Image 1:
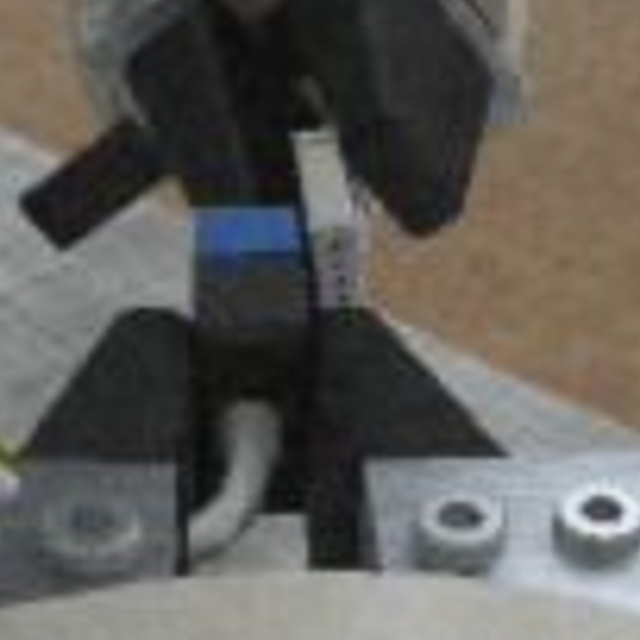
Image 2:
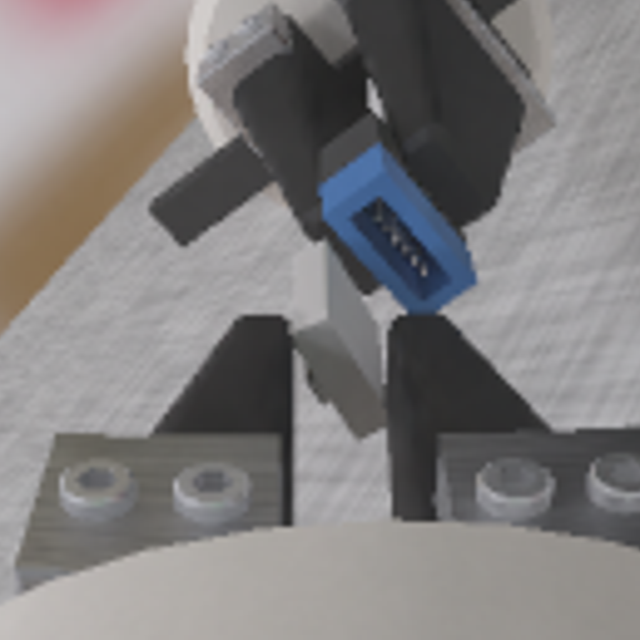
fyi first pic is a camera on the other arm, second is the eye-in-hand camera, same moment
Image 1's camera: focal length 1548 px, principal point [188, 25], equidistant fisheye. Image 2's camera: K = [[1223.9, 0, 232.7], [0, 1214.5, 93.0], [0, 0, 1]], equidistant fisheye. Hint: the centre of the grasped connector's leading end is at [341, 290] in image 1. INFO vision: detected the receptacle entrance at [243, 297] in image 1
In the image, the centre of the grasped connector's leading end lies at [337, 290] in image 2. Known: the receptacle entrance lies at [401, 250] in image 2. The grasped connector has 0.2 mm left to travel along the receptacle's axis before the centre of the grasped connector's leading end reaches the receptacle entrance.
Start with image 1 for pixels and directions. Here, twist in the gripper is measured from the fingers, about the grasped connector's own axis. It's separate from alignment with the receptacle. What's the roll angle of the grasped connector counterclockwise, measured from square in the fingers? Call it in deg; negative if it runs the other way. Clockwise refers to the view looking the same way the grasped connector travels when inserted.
+28.5
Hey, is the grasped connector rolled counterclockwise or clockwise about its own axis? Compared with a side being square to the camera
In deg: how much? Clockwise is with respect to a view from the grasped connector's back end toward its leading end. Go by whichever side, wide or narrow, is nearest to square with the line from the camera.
counterclockwise, 0.8°
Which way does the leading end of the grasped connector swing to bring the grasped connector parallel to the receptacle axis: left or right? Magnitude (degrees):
0.0°
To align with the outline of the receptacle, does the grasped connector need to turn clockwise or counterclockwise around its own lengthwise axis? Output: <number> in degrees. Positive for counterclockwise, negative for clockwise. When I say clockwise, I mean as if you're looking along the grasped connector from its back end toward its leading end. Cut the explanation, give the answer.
+9.7
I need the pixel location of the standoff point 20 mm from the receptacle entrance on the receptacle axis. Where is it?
[239, 212]
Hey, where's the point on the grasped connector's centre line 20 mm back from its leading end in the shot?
[327, 206]
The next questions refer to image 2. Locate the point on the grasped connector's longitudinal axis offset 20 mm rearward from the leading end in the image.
[342, 370]
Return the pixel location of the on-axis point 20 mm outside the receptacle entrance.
[414, 326]
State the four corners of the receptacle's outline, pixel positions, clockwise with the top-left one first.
[347, 218], [380, 194], [453, 280], [421, 302]
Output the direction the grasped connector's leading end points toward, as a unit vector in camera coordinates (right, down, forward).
[0.05, -0.32, 0.95]
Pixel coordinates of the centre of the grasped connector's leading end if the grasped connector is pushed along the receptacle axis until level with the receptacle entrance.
[337, 289]
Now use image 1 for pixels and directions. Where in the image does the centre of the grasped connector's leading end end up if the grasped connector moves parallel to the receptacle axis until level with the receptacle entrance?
[341, 291]
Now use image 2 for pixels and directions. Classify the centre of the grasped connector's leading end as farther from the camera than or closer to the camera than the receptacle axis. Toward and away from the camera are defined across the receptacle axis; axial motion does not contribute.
farther
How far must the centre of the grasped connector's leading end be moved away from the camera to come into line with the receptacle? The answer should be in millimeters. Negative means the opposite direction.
-5
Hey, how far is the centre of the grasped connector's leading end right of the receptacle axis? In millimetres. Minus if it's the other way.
-9
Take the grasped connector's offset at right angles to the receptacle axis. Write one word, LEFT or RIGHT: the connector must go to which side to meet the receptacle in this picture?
RIGHT
